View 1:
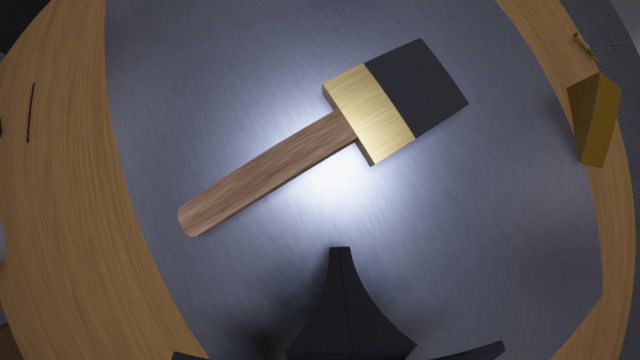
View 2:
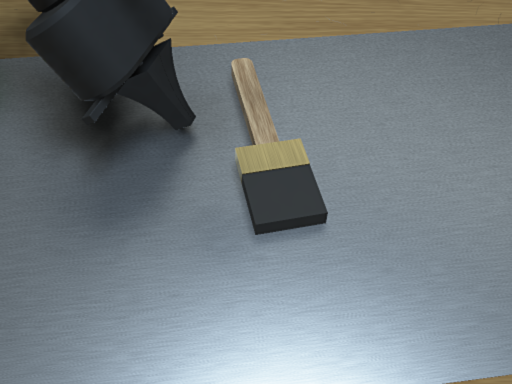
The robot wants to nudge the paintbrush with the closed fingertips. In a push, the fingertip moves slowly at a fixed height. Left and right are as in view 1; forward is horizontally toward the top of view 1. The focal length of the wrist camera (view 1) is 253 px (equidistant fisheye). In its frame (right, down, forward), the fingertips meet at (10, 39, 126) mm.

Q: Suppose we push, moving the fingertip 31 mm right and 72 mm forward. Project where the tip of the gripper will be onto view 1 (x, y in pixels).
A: (393, 120)

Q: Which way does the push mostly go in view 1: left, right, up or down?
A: up

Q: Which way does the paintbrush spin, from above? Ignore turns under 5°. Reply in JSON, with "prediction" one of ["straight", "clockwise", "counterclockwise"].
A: {"prediction": "counterclockwise"}
